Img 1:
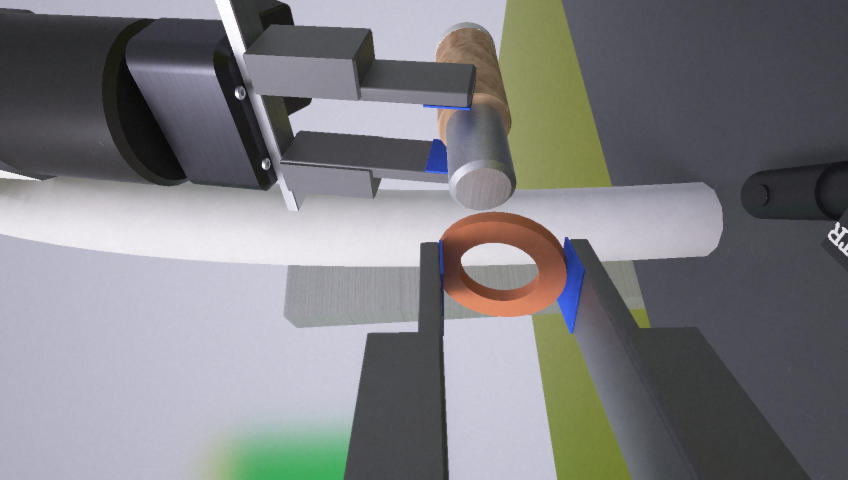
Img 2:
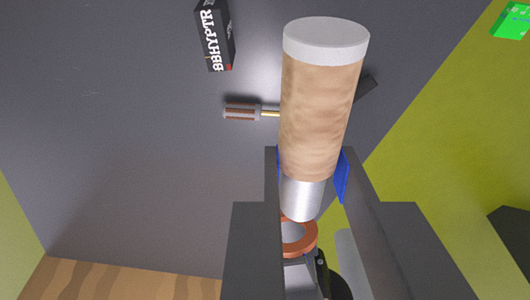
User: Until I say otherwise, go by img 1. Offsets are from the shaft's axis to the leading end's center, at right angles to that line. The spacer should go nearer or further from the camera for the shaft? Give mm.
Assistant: Nearer, 5.3 mm.
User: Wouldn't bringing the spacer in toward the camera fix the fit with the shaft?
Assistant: Yes
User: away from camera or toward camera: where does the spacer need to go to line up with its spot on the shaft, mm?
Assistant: toward camera, 5.3 mm
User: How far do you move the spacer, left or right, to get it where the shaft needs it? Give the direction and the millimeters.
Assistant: 2.1 mm left
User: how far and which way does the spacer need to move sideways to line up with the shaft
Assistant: 2.1 mm left
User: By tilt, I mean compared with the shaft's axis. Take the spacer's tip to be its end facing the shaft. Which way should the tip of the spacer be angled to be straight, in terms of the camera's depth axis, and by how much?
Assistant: Toward the camera, 9.4°
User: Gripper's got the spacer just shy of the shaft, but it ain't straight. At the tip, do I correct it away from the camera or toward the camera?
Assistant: Toward
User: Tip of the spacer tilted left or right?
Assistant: Right
